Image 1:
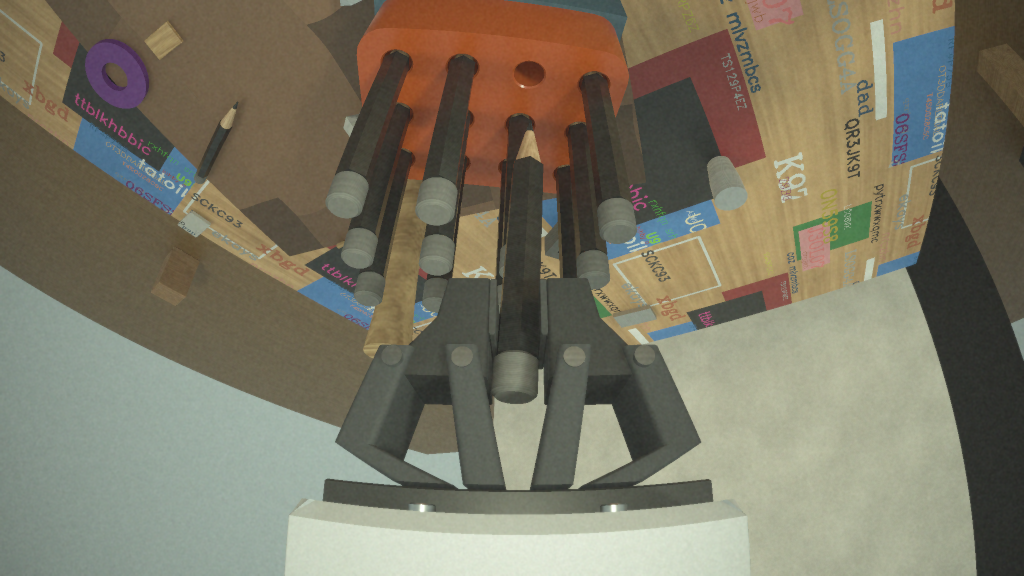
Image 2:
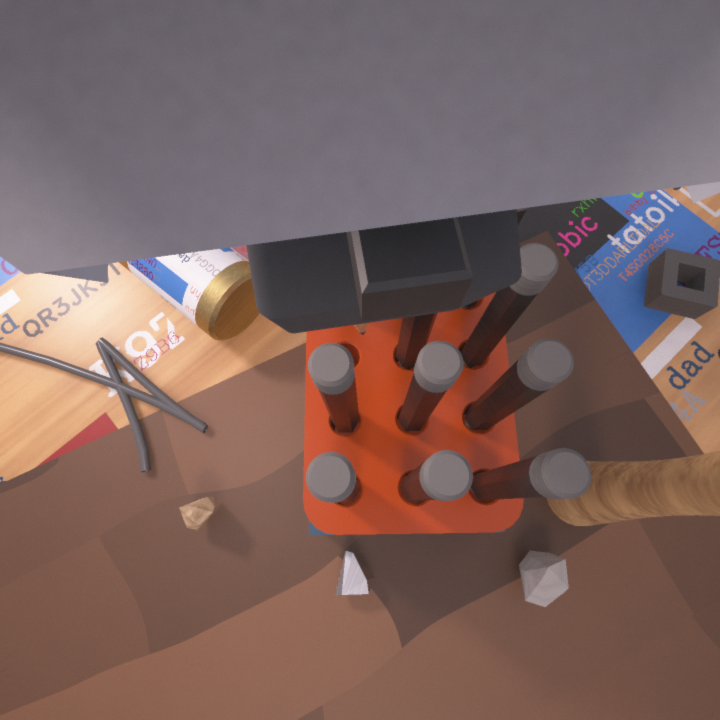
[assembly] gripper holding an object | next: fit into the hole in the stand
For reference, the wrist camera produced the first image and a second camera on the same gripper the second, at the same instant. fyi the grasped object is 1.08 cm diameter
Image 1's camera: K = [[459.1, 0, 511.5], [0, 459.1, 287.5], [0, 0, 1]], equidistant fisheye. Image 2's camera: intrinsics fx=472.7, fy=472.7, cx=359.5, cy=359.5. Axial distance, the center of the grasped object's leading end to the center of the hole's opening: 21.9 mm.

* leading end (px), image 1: (530, 123)
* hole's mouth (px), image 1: (529, 74)
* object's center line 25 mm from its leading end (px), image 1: (527, 168)
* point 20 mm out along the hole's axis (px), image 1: (529, 104)
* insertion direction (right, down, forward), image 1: [0.03, -0.85, 0.52]
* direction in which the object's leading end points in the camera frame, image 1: [0.06, -0.83, 0.55]
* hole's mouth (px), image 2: (345, 356)
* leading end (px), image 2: (362, 333)
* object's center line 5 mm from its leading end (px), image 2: (362, 329)
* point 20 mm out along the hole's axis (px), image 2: (342, 339)
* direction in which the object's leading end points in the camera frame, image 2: [0.05, 0.26, 0.96]
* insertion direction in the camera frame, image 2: [0.02, 0.30, 0.96]
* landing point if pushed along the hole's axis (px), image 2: (363, 352)
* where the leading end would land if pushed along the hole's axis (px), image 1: (530, 90)
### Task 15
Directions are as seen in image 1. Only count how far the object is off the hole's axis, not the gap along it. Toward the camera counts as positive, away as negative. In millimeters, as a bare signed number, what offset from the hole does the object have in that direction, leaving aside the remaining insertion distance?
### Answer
-7
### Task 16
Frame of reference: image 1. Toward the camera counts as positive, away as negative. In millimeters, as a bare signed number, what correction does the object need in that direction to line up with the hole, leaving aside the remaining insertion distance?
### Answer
7
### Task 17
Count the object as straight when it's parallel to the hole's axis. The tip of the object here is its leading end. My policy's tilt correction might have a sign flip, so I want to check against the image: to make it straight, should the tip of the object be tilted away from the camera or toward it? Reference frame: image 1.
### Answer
The tip should be tilted toward the camera.
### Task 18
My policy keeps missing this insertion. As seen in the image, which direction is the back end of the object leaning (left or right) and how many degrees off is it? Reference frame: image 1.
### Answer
Left, 2 degrees
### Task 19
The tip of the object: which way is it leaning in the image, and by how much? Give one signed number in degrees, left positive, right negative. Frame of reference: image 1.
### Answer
-2°
